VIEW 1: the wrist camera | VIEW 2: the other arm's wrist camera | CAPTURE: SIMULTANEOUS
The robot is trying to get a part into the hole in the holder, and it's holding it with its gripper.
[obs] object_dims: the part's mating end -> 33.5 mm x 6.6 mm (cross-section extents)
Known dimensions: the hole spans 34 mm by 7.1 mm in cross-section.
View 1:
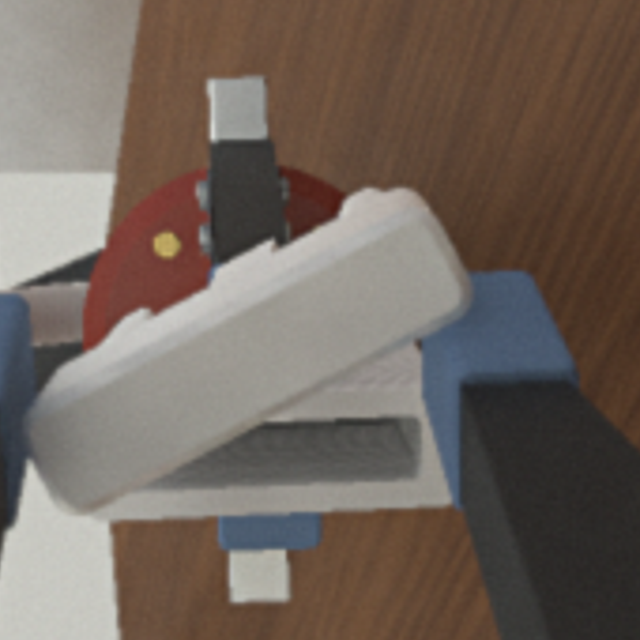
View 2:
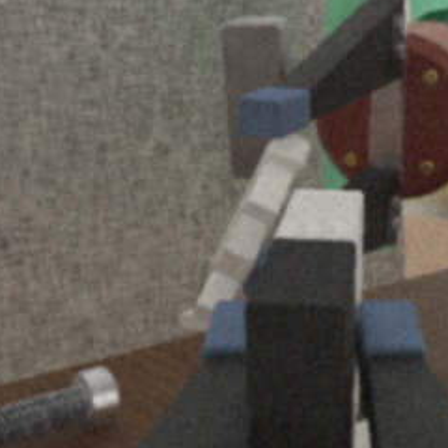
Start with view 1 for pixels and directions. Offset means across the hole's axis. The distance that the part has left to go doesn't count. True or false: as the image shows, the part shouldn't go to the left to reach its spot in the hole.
True
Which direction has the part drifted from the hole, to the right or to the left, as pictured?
It has drifted to the left.
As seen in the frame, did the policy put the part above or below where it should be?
Above
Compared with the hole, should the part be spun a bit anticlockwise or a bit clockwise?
clockwise
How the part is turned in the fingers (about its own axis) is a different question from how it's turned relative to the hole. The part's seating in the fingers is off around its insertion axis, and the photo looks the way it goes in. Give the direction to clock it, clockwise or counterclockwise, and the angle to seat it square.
clockwise, 26.0°
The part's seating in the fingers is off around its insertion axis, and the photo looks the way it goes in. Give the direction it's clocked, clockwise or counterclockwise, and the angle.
counterclockwise, 26.0°
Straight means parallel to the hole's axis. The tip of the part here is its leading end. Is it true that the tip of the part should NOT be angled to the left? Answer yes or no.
no
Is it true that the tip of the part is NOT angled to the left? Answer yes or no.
yes
